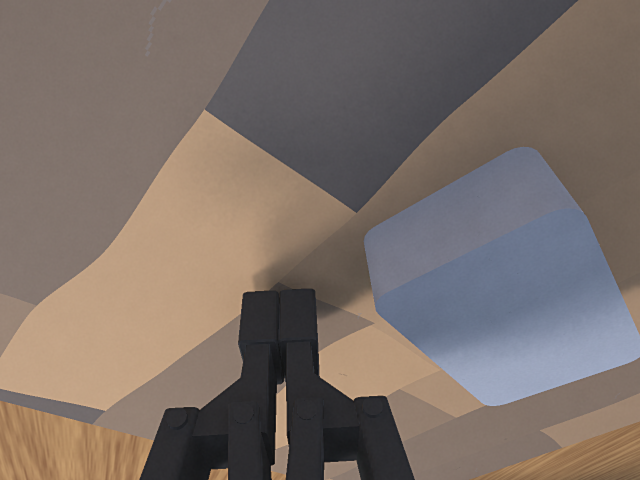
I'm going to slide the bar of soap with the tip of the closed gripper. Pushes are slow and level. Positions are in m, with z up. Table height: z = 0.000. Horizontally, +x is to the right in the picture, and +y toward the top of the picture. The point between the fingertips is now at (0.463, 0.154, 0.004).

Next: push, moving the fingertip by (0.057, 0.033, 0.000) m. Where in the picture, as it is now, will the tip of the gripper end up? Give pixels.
(489, 230)

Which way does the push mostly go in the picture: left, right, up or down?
right

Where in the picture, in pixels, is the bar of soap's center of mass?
(506, 298)

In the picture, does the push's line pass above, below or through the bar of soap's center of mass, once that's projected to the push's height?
Above it

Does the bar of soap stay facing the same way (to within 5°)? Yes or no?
No
